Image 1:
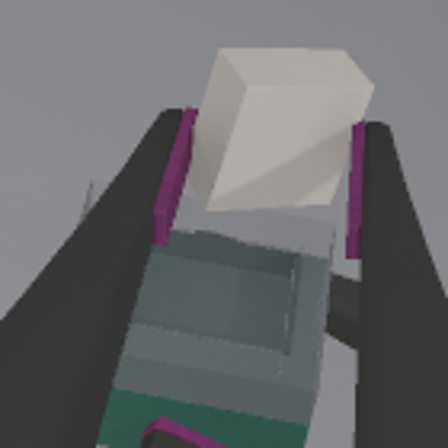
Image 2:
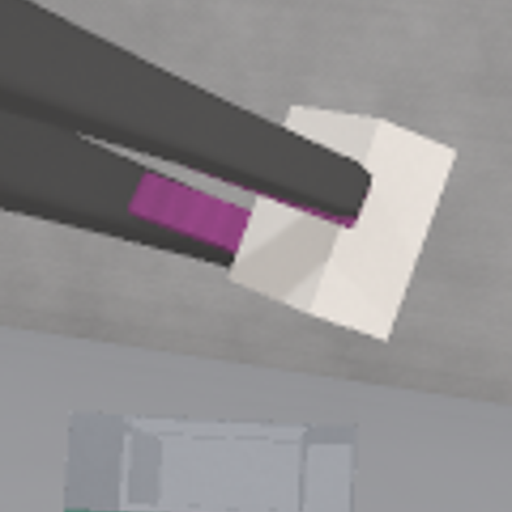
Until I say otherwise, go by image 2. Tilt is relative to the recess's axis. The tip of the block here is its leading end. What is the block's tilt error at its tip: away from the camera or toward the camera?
The tip is off by 9.8° away from the camera.
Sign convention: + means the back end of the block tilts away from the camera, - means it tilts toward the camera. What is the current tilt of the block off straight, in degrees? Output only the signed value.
-9.8
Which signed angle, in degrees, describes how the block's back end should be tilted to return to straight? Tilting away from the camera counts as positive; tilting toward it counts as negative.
+9.8°
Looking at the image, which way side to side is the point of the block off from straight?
Left
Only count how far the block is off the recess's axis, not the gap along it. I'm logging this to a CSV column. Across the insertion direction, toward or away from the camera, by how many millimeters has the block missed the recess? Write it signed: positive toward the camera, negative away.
6.8
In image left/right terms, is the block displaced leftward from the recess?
No
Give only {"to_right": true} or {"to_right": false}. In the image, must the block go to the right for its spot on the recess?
{"to_right": false}
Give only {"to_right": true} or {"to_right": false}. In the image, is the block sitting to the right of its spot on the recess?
{"to_right": true}
